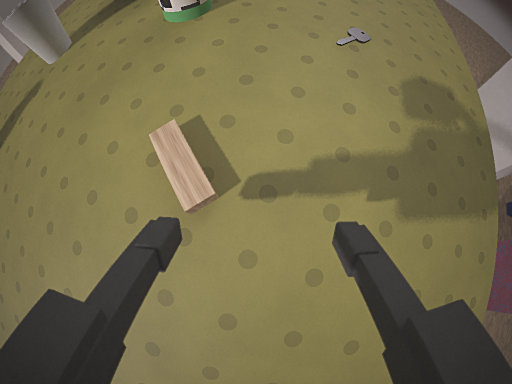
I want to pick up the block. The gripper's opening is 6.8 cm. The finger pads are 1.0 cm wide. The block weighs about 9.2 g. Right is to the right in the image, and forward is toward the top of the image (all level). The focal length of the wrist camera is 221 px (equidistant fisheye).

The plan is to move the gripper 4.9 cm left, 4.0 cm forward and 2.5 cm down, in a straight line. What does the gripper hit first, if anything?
Nothing

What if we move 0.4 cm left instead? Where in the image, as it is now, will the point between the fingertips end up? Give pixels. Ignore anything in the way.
[247, 233]

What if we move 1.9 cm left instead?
[214, 232]

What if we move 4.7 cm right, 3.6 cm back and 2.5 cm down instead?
[340, 295]
